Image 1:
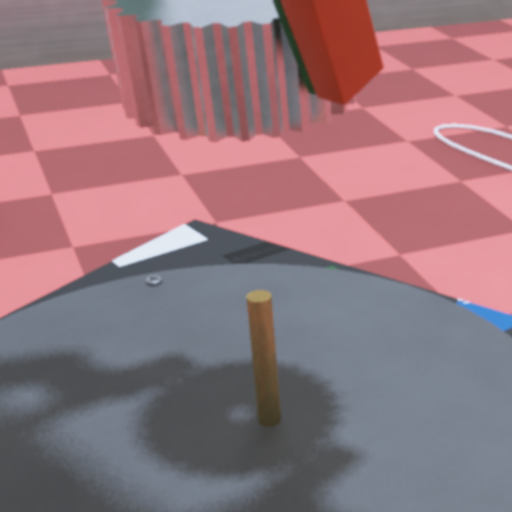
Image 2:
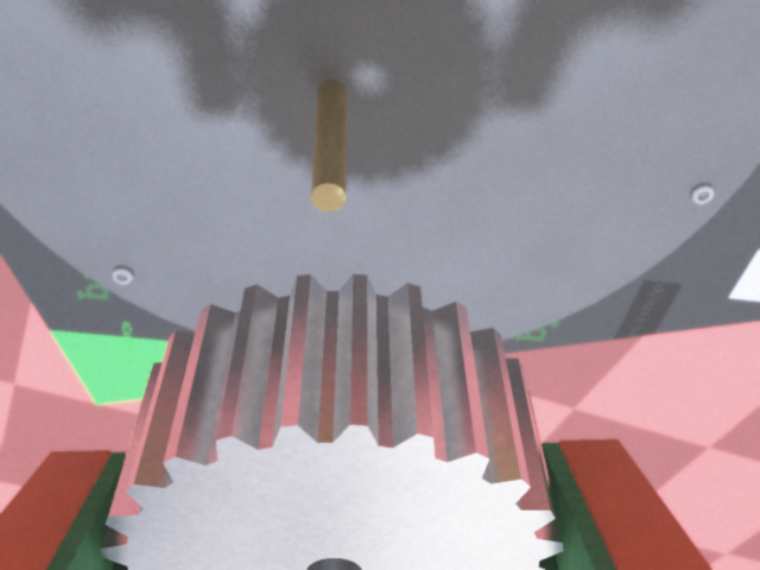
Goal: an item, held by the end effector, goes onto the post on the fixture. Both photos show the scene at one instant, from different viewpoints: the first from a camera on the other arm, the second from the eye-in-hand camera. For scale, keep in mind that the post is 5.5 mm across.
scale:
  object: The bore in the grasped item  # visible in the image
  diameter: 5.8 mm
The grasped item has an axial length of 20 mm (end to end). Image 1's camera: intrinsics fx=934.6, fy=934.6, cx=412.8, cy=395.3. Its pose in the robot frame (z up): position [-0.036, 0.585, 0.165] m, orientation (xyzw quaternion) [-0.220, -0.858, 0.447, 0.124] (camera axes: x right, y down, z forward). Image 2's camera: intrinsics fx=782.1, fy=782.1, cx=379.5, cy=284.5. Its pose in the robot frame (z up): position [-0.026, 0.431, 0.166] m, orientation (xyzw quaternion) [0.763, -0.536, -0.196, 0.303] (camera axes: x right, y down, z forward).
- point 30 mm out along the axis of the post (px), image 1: (247, 165)
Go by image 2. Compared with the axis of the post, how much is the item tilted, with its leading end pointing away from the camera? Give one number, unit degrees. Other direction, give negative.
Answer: 3
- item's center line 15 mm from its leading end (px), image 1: (232, 18)
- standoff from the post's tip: 43 mm
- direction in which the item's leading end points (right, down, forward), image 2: [-0.01, -0.64, 0.77]
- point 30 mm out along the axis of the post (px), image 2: (323, 333)
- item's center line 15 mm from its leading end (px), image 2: (335, 531)
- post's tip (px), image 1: (258, 296)
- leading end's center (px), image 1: (241, 97)
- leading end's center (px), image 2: (339, 421)
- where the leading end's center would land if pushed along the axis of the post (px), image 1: (258, 289)
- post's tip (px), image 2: (328, 197)
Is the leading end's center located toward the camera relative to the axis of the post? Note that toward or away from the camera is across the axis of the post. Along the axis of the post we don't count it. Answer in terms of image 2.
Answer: no
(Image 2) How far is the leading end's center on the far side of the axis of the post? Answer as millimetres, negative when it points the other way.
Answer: 2
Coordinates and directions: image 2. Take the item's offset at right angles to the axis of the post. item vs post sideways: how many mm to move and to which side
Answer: 2 mm, left
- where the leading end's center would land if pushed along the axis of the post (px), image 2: (342, 207)
